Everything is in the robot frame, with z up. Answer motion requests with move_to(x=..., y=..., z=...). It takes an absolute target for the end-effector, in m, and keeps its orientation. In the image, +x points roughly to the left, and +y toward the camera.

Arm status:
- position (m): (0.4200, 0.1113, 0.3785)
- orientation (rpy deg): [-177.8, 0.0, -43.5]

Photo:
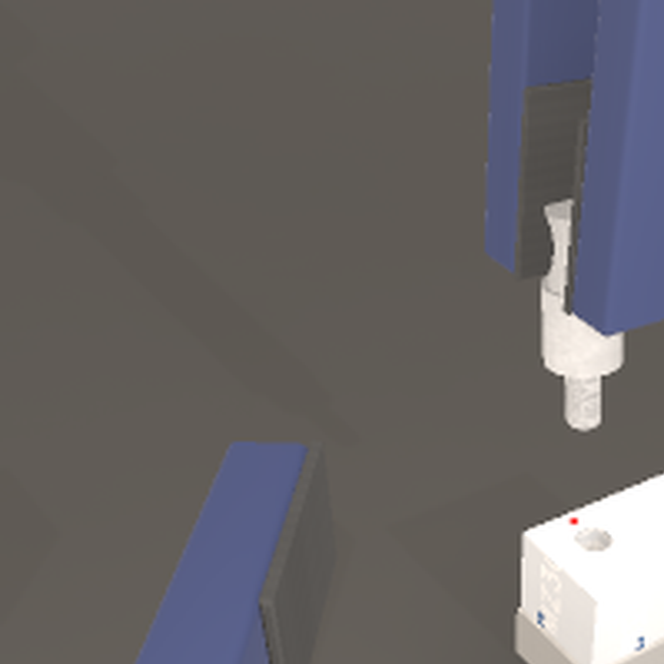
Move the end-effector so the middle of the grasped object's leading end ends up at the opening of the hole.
move_to(x=0.4157, y=0.1173, z=0.3549)
